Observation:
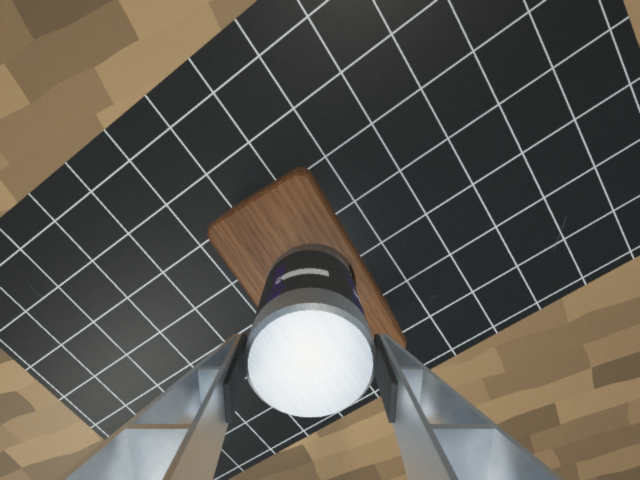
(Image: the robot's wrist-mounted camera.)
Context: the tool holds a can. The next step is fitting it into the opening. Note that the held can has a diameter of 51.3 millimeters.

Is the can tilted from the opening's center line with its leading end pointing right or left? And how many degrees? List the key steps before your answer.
Leading end at x=309, y=284
50 mm back along its center line: x=310, y=328
If it were straight, that would be at x=309, y=329
The difference has a component of 0.7 px right
At about 2.18 px/mm, that's 0.7 / 2.18 = 0.3 mm
Its rear end leans asin(0.3 / 50) = 0° that way
Answer: 0 deg
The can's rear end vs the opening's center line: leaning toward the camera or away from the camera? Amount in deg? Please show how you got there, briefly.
If it were straight, the can would be seen about 24° from end-on
It's seen about 23° from end-on
Its rear end leans 24 - 23 = 1° toward the camera, so its leading end points away from the camera
Answer: 1 deg toward
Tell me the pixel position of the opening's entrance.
x=312, y=285
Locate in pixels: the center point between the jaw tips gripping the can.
x=310, y=350
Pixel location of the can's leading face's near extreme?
x=309, y=247
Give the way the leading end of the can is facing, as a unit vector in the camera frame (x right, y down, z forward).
[-0.01, -0.29, 0.96]
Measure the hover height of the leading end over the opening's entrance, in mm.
0.4
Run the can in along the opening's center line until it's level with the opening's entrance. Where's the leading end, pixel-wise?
x=309, y=284
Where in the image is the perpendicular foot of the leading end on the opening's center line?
x=312, y=285
